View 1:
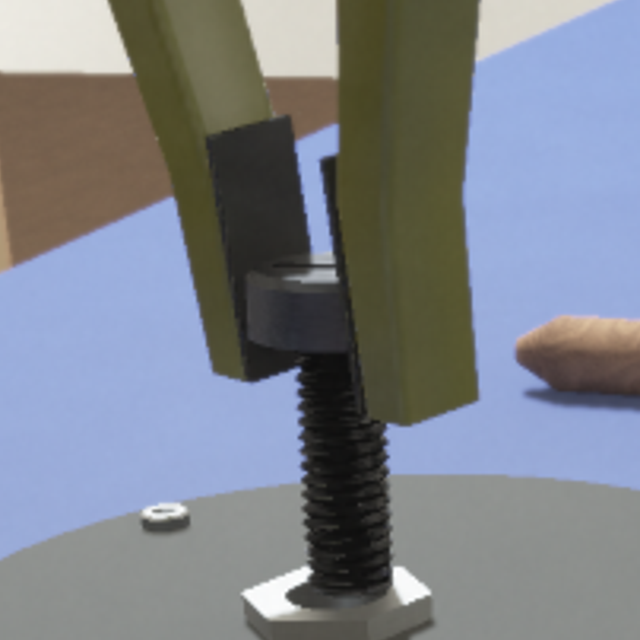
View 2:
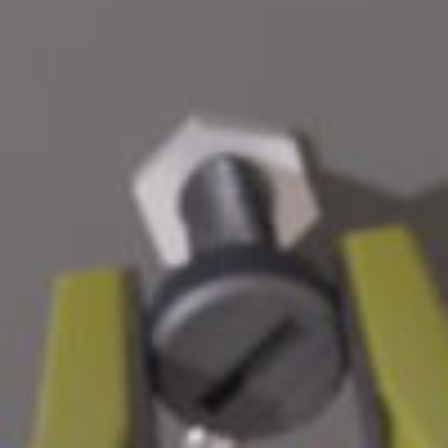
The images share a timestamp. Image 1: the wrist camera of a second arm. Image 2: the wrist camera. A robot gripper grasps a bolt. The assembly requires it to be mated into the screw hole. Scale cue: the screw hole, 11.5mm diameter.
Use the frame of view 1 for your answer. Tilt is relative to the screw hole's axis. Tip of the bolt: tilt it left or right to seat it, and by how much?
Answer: Right by 2.0°

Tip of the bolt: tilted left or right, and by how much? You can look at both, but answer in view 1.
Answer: Left by 2.0°

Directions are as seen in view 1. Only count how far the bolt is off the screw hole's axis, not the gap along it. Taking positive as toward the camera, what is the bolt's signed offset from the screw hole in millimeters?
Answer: -1.2 mm

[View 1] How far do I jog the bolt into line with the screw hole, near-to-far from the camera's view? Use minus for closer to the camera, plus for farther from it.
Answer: -1.2 mm
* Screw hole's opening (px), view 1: (336, 592)
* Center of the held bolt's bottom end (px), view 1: (351, 585)
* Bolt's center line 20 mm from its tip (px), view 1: (341, 406)
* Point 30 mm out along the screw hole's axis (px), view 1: (312, 322)
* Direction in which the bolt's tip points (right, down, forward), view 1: [0.00, 0.92, 0.39]
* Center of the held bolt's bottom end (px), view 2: (225, 189)
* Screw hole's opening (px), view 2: (227, 203)
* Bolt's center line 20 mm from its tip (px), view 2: (238, 283)
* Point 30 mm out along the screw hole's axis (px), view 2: (250, 362)
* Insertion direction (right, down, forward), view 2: [-0.07, -0.34, 0.94]
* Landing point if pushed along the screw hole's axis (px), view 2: (225, 188)
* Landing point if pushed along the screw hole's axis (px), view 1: (351, 588)
